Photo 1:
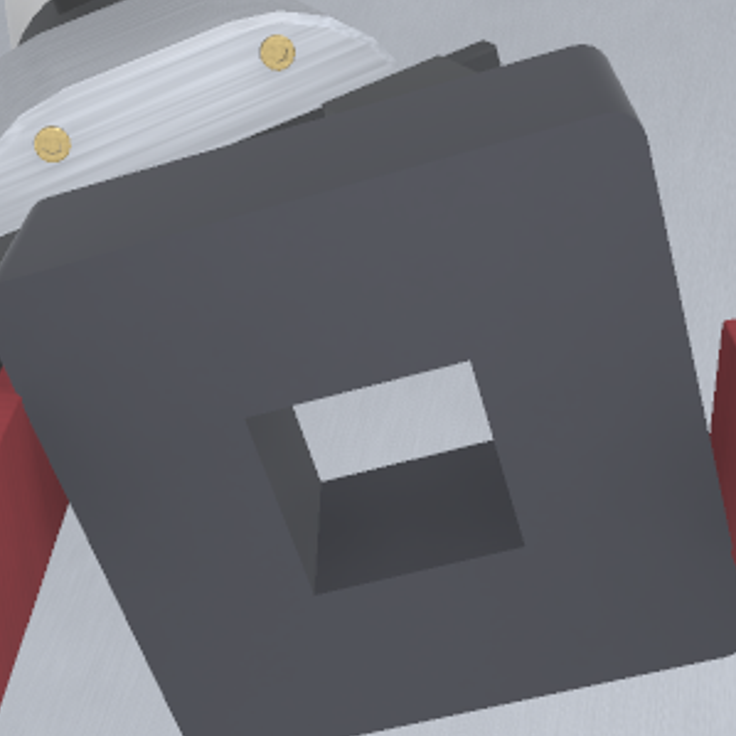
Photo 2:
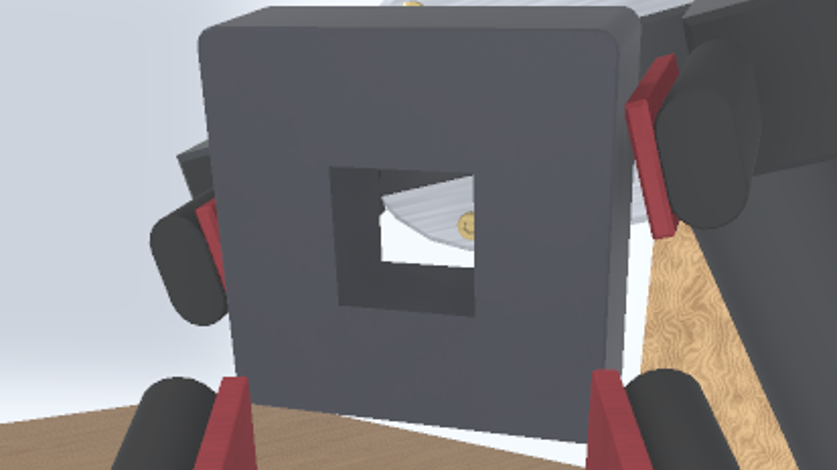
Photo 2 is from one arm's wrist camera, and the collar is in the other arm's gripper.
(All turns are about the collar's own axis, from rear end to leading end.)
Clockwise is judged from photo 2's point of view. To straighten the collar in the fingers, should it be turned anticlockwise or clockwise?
anticlockwise
